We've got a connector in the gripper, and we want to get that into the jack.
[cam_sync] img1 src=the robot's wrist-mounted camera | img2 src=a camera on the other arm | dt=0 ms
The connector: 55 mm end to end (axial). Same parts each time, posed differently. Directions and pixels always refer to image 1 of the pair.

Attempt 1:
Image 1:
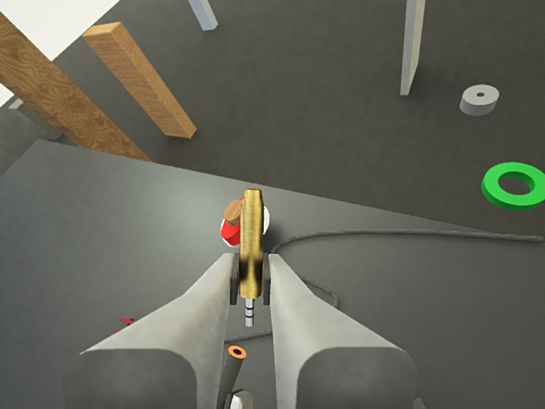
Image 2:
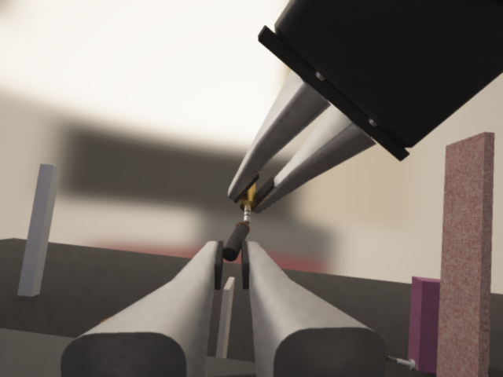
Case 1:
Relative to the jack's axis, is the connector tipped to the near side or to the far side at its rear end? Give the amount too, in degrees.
11° to the near side
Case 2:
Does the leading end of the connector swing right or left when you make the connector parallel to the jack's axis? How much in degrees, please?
17° left
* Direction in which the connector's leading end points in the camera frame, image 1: [-0.04, 0.98, 0.18]

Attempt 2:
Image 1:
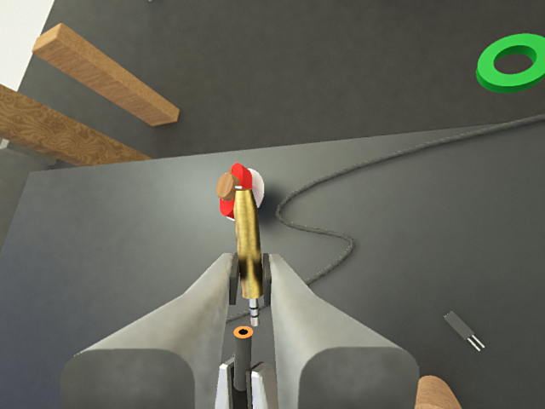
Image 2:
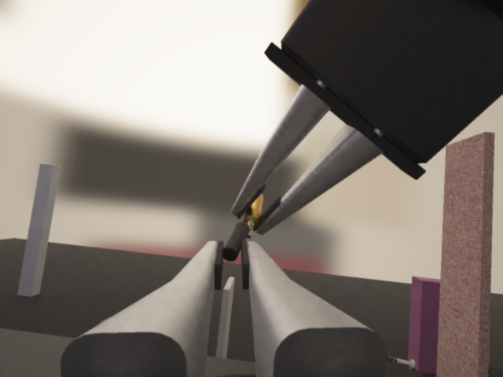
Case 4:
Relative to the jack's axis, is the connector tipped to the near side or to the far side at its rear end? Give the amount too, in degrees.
0°
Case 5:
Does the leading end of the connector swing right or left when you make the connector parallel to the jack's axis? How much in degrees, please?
6° left
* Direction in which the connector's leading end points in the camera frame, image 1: [0.07, 0.98, 0.19]

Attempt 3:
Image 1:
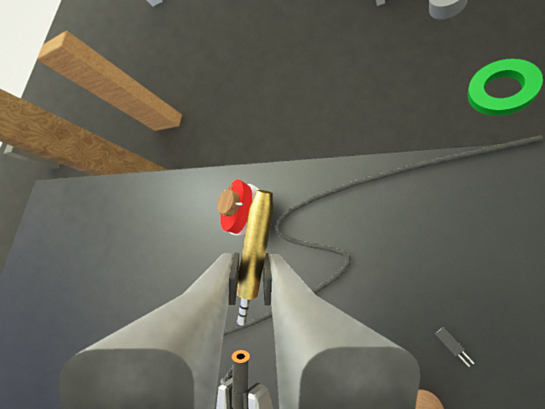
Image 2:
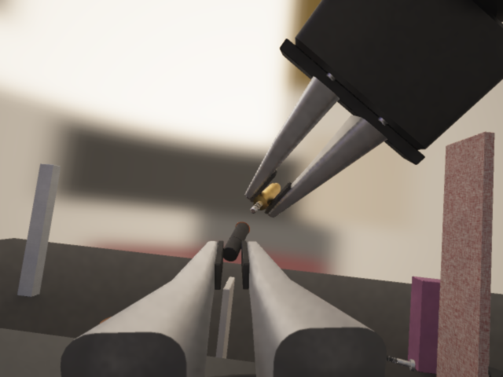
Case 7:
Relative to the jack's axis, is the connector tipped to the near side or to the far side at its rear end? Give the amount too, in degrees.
3° to the near side
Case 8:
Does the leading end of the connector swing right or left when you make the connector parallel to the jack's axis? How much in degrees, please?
8° right
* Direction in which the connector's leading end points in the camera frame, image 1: [-0.18, 0.96, 0.21]

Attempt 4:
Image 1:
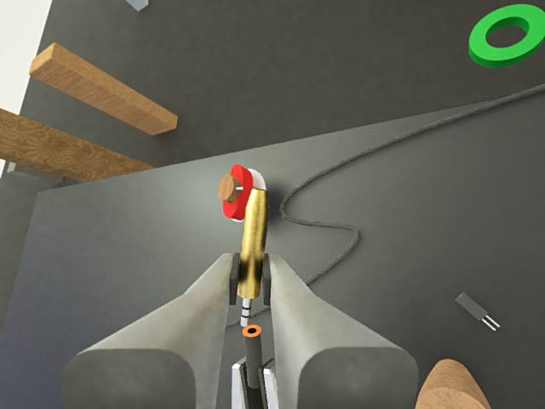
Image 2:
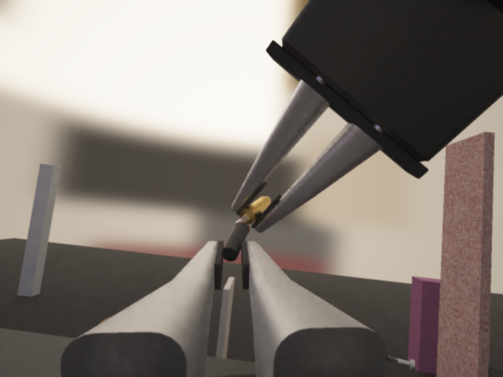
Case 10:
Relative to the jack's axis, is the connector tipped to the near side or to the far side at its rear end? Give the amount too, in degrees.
0°
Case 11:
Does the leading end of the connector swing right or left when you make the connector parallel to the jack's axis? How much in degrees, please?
10° right
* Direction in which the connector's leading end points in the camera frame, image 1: [-0.12, 0.98, 0.16]
